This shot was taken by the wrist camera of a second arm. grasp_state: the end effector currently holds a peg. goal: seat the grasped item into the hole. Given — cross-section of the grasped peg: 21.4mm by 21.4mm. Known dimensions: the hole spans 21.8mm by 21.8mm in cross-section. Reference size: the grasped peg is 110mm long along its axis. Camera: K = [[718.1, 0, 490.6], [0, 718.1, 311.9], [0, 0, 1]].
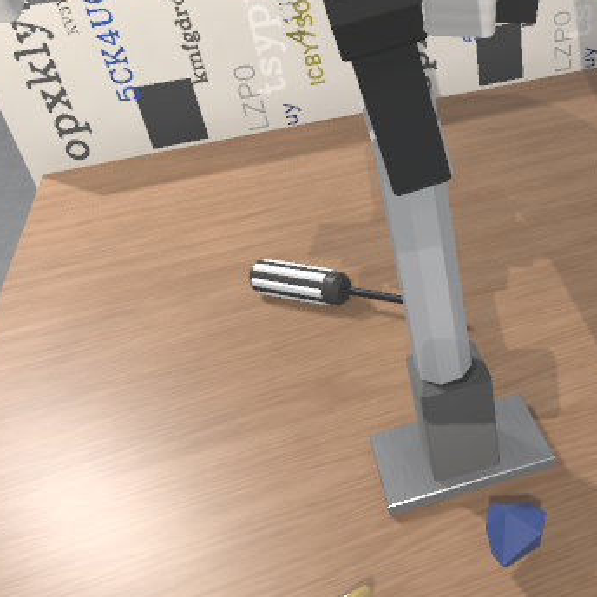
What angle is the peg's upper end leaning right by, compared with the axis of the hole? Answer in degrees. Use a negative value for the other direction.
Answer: -1
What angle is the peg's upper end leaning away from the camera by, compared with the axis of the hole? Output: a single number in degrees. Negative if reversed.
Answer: 1
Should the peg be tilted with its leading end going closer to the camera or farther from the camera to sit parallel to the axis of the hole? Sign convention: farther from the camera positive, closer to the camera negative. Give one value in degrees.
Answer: 1
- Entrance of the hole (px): [447, 367]
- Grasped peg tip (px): [443, 365]
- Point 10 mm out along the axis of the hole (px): [444, 347]
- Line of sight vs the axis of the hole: 52°
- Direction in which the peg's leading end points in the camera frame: [0.09, 0.83, 0.55]
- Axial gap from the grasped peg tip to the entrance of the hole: 0.4 mm
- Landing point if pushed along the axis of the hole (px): [443, 366]
